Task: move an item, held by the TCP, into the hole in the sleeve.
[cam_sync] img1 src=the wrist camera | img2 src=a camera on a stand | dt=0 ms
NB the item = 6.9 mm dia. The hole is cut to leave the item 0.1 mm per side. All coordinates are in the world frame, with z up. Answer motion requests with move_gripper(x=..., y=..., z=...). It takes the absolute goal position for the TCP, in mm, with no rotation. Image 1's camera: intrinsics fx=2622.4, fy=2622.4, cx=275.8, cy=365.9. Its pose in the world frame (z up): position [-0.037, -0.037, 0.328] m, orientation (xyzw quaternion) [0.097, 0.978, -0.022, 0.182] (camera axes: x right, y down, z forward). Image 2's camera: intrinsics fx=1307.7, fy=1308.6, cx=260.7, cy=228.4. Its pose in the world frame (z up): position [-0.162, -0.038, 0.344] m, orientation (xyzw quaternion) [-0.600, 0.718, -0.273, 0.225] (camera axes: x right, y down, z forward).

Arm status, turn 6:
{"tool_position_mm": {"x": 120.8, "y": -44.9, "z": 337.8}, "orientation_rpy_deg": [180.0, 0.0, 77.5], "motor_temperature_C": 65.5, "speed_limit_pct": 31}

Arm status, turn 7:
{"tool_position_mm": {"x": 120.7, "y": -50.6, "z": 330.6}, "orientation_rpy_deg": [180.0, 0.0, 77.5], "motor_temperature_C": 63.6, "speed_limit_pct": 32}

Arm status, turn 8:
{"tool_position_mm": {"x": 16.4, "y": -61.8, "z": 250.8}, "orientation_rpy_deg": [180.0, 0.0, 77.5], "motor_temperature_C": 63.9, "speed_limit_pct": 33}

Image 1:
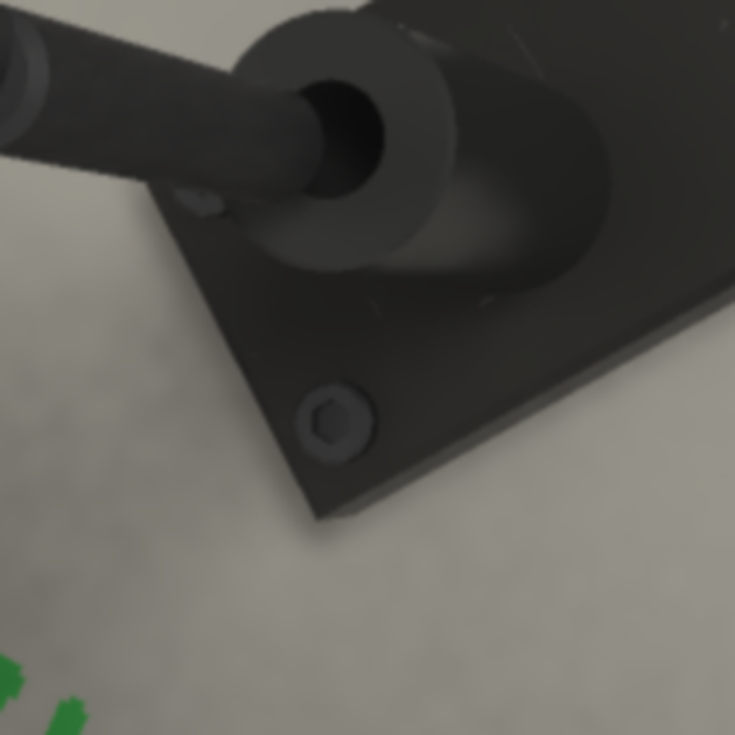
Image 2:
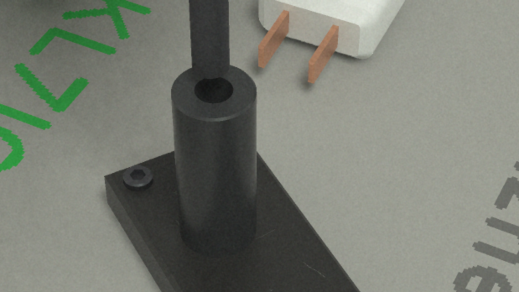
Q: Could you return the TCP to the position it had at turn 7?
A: move_gripper(x=120.7, y=-50.6, z=330.6)
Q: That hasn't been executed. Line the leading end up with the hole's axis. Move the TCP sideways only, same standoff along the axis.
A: move_gripper(x=13.9, y=-61.9, z=250.8)
